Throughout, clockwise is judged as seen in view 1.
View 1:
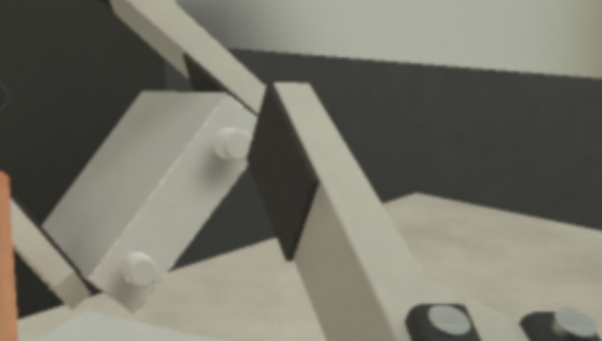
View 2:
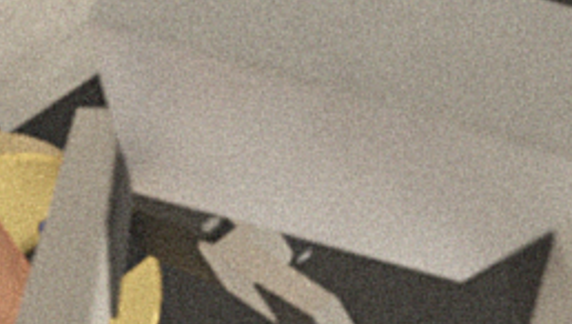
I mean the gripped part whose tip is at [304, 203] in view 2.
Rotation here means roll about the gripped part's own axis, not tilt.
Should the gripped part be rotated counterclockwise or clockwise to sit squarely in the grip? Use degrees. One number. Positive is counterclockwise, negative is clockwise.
-14
